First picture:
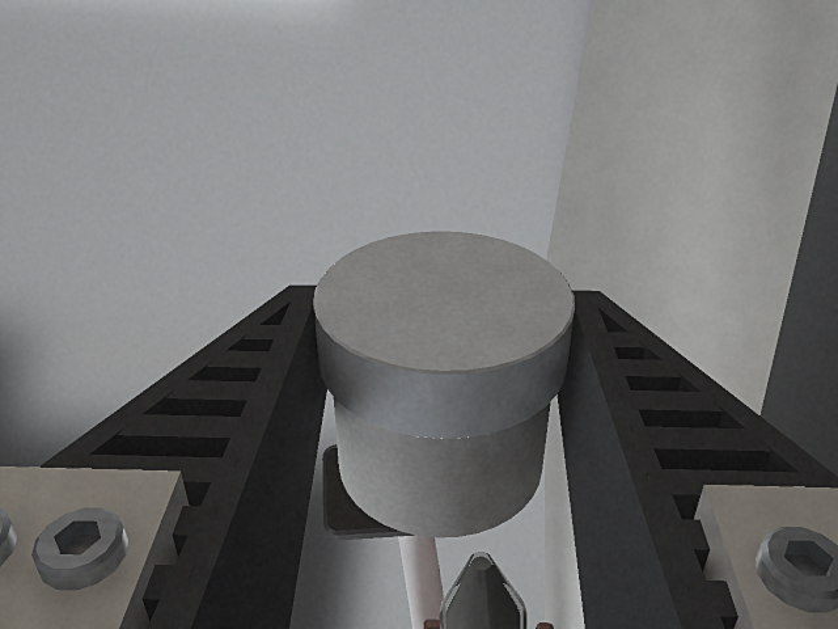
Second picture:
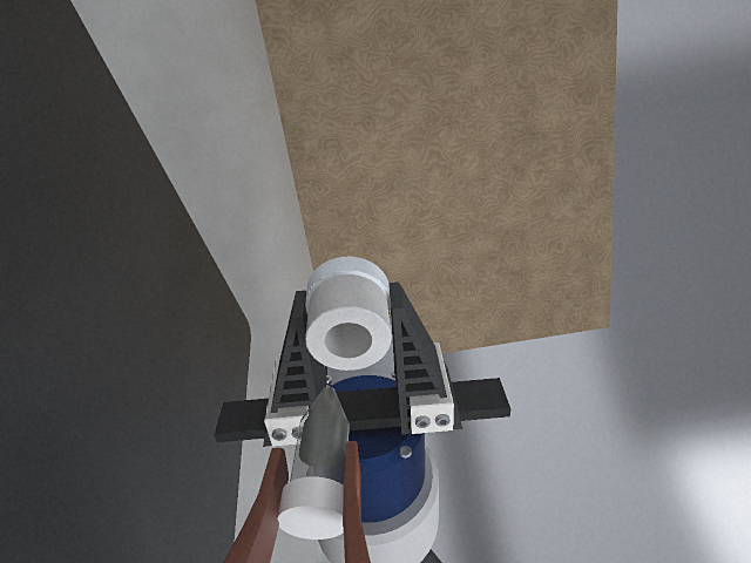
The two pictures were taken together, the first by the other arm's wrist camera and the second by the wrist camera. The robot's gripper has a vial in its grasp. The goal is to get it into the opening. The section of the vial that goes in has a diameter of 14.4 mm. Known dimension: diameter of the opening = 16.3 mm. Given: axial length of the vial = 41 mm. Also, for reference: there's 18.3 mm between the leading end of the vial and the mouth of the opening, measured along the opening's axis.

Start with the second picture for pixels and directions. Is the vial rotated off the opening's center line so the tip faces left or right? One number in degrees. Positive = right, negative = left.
3.6

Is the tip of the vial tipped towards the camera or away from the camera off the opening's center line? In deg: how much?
towards, 2.6°

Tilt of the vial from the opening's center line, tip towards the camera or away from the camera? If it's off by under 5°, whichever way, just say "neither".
neither

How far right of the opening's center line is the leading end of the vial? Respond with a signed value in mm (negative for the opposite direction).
-6

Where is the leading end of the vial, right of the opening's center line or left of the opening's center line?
left

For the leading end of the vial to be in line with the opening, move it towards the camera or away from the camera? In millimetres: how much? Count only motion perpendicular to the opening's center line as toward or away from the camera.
towards, 4 mm

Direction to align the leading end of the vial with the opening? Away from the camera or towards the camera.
towards
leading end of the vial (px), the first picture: (480, 560)
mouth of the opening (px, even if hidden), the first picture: (440, 458)
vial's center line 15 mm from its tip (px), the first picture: (483, 622)
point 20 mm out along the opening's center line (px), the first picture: (438, 549)
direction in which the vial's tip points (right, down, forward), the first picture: [-0.07, -0.85, -0.53]
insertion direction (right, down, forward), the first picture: [0.00, -0.83, -0.56]
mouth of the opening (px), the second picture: (348, 340)
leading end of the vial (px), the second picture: (328, 390)
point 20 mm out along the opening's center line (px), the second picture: (348, 385)
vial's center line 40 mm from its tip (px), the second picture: (313, 519)
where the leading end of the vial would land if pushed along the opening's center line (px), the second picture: (330, 349)
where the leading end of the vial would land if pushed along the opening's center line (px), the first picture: (486, 477)
